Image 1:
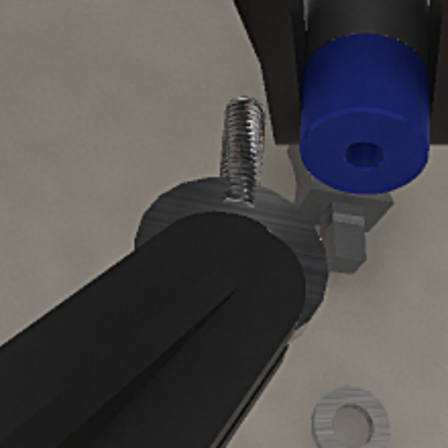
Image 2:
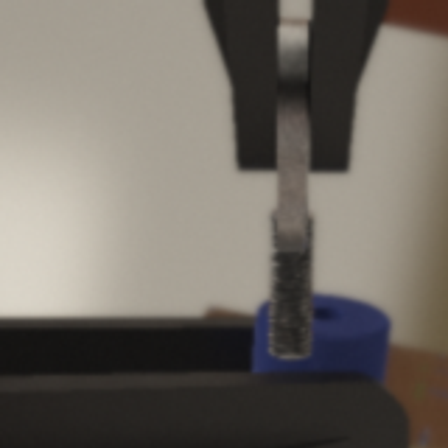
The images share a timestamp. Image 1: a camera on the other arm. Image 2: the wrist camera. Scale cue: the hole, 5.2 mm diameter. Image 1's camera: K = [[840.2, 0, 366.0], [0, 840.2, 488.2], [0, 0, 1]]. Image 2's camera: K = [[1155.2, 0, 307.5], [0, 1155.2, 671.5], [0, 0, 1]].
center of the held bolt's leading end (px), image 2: [290, 352]
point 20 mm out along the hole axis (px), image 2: [340, 140]
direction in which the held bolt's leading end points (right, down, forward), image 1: [0.02, -0.94, 0.34]
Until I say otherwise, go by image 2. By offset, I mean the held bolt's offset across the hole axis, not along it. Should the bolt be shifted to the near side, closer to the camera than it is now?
No
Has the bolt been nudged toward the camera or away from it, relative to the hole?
Toward it
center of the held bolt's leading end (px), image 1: [245, 111]
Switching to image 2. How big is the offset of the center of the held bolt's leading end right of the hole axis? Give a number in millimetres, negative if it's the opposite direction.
-3.7
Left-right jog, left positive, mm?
-3.7 mm
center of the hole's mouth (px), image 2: [324, 313]
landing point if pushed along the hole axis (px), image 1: [246, 108]
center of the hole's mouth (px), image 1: [364, 156]
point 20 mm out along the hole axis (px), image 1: [360, 291]
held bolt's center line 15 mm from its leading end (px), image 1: [237, 212]
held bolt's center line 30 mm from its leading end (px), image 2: [294, 53]
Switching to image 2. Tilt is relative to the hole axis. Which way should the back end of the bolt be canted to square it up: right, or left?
It should be canted right.
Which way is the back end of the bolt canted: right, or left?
It's canted left.
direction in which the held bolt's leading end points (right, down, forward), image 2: [-0.02, 0.81, 0.58]
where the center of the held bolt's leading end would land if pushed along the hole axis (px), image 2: [289, 356]
